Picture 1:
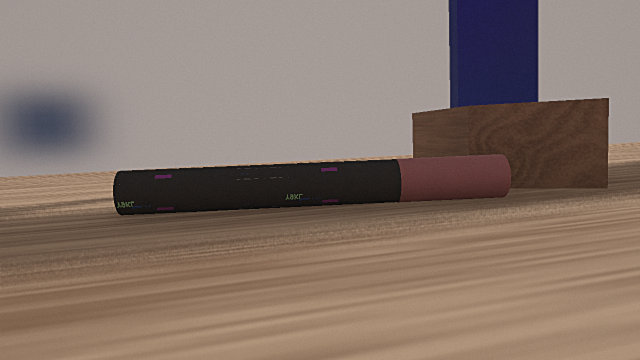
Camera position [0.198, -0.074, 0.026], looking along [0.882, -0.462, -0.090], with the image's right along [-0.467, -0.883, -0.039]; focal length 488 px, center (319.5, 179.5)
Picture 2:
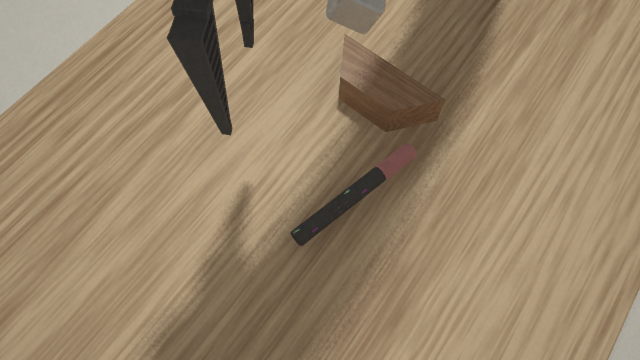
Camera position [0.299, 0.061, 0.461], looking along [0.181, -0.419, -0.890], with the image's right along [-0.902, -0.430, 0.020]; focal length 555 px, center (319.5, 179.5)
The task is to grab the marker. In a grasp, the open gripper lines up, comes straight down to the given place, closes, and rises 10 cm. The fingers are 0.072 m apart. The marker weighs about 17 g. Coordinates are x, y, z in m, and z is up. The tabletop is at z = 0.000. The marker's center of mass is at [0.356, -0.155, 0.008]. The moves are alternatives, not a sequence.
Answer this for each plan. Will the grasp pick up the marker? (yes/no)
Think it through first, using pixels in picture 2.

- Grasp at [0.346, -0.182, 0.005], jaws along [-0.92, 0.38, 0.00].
Open fingertips: [351, 149] and [405, 201]
Their height above the table: 0.005 m
Way in: clear.
The fingers overlap it by 0.011 m from their tips.
Width at the pads: 0.015 m
Once gripped, the pads press on it head-on.
Weight: about 17 g
Center of mass: [356, 192], 0.029 m horizontally from the middle of where it's gripped
The pads can hold that.
Answer: yes

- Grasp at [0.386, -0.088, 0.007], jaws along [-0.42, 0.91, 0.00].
Open fingertips: [292, 282] and [295, 204]
Their height above the table: 0.007 m
Way in: clear.
The fingers overlap it by 0.009 m from their tips.
They only catch its edge, so the first finger pushes it aside.
Answer: no

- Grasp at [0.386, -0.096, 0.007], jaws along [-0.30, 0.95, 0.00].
Open fingertips: [291, 273] and [303, 197]
Their height above the table: 0.007 m
Way in: clear.
The fingers overlap it by 0.009 m from their tips.
They meet a corner or a slope.
That's too steep for friction to hold.
Answer: no

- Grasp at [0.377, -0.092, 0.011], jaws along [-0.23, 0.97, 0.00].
Open fingertips: [295, 280] and [313, 203]
Their height above the table: 0.011 m
Way in: clear.
The fingers overlap it by 0.005 m from their tips.
They meet a corner or a slope.
That's too steep for friction to hold.
Answer: no

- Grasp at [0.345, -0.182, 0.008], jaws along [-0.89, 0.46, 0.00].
Open fingertips: [355, 146] and [405, 202]
Their height above the table: 0.008 m
Way in: clear.
The fingers overlap it by 0.008 m from their tips.
Width at the pads: 0.016 m
Once gripped, the pads press on it about 5° from head-on.
Weight: about 17 g
Center of mass: [356, 192], 0.030 m horizontally from the middle of where it's gripped
The pads can hold that.
Answer: yes

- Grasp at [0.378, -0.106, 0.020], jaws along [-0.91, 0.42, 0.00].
Open fingertips: [285, 194] and [338, 253]
Their height above the table: 0.020 m
Way in: clear.
Between the pads: nothing. They close 0.004 m short of it.
Answer: no
